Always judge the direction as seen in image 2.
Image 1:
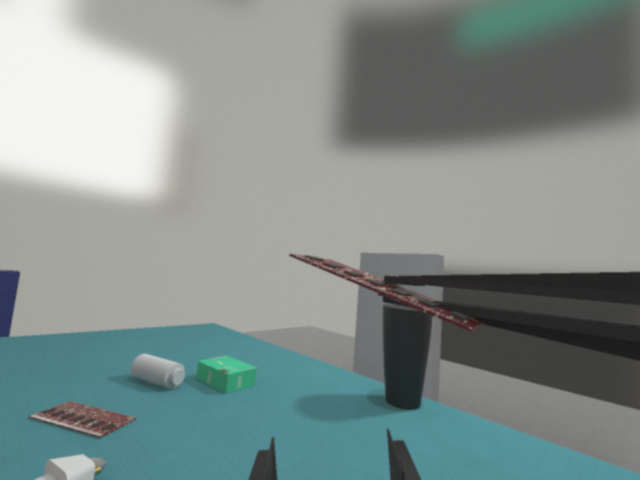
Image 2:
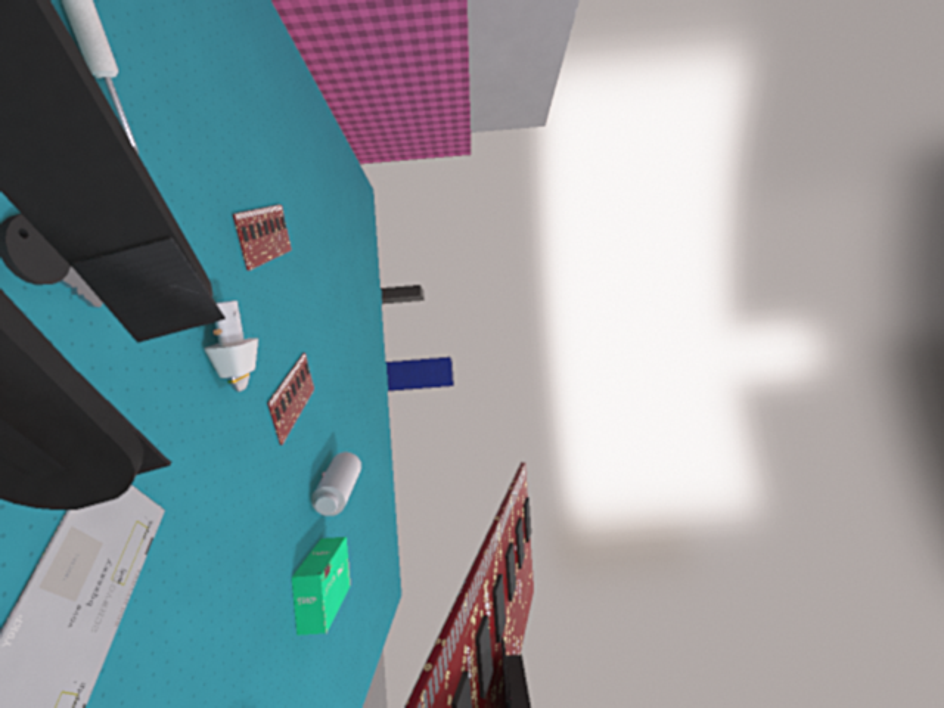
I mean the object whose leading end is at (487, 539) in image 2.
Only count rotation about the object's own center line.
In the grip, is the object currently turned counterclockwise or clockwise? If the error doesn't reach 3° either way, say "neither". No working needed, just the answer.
Clockwise
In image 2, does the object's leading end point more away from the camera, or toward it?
Toward
